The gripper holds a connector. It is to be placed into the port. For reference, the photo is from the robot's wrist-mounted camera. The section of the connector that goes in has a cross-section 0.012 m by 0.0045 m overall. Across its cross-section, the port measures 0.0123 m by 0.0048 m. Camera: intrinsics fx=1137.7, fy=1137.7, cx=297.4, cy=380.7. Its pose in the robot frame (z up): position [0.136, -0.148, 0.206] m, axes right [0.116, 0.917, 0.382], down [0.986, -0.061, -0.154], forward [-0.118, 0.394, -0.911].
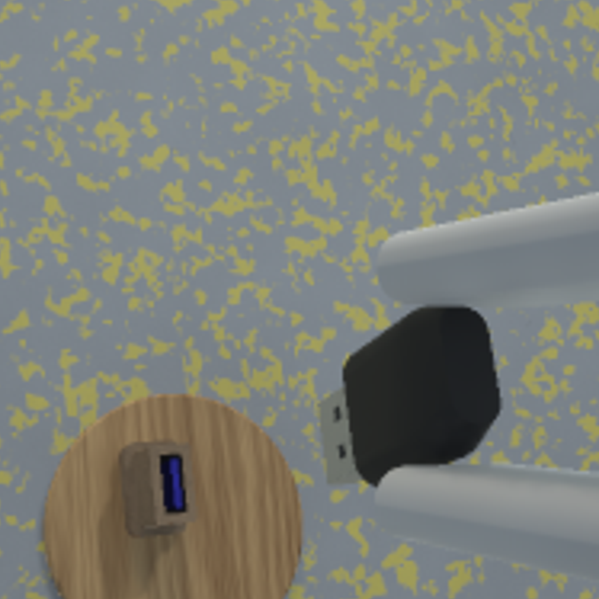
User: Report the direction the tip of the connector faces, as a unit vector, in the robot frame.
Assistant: [0.16, -0.06, -0.99]

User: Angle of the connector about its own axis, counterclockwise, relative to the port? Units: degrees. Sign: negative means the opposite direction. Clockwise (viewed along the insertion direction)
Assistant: -4.3

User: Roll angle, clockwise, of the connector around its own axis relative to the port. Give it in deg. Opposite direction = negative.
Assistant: 4.3

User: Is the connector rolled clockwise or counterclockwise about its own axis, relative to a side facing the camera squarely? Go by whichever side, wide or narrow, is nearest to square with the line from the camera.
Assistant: clockwise

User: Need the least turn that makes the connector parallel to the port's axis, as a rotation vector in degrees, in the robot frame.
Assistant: [4, 9, 0]

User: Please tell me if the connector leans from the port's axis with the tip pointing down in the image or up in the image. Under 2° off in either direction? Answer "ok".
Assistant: down

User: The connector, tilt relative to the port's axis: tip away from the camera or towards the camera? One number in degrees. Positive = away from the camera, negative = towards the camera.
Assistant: -5.0

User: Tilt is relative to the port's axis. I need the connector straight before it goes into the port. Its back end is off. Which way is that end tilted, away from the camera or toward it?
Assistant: Away from the camera.

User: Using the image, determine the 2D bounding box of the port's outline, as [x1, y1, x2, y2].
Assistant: [158, 452, 187, 515]

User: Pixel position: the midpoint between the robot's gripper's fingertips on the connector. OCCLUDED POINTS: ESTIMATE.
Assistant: (447, 385)

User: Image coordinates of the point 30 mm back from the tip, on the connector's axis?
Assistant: (447, 377)

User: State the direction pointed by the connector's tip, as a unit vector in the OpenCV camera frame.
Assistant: [-0.42, 0.31, 0.85]

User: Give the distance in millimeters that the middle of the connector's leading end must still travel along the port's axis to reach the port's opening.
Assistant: 77 mm

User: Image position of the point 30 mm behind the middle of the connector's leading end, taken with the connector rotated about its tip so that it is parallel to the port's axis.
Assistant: (440, 417)

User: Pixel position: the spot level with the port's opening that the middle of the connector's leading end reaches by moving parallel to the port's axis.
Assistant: (179, 483)
